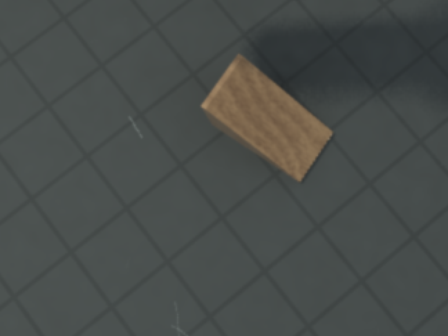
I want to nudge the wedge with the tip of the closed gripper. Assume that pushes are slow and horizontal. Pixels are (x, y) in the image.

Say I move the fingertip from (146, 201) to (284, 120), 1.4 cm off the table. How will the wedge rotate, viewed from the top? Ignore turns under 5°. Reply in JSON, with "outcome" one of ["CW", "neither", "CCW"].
{"outcome": "CCW"}
